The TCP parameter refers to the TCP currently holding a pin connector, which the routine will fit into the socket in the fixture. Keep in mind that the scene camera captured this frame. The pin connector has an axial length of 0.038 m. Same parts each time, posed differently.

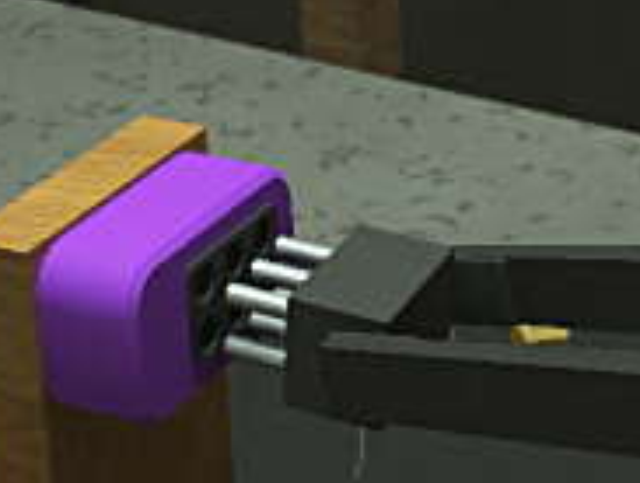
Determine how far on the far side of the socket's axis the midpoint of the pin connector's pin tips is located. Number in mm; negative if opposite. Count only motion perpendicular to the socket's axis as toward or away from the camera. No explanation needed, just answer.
-2
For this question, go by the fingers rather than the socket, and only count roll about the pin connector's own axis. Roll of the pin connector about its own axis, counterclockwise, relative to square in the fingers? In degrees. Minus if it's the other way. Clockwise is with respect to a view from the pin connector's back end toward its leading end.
0
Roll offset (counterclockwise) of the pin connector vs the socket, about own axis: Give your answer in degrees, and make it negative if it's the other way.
-2
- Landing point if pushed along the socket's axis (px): (231, 290)

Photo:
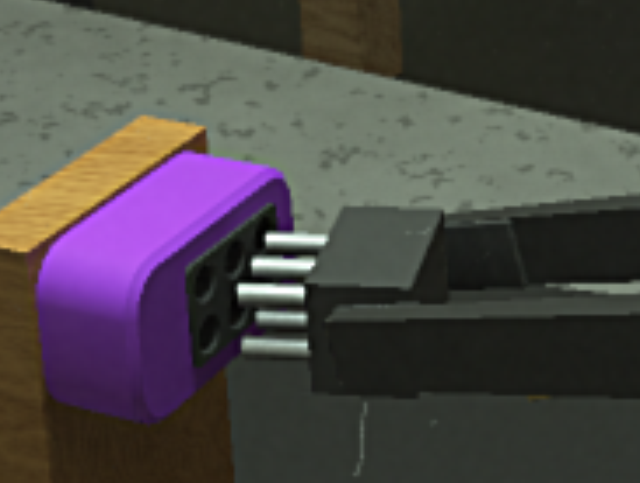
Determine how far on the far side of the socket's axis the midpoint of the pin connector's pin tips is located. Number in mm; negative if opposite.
-2
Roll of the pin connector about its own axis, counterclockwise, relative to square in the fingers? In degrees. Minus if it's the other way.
0
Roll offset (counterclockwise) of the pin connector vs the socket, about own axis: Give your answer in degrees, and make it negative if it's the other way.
0
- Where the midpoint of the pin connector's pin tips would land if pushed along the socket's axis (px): (230, 288)

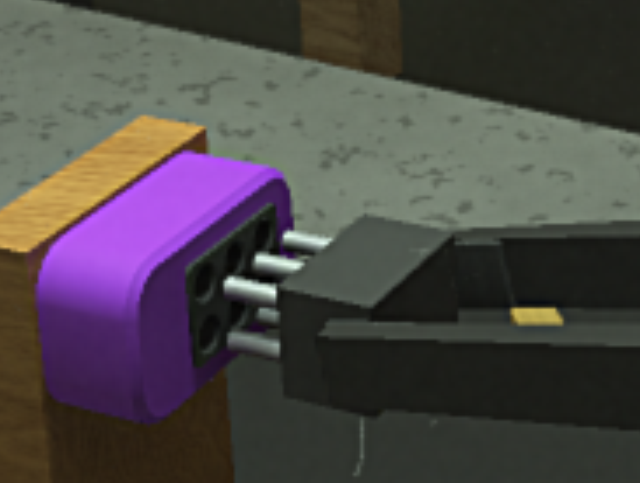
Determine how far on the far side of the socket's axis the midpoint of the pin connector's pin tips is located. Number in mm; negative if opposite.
0
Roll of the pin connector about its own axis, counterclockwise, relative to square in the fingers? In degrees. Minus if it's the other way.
0
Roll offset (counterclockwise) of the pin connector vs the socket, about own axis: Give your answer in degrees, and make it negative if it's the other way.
0
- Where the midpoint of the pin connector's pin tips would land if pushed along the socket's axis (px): (237, 284)
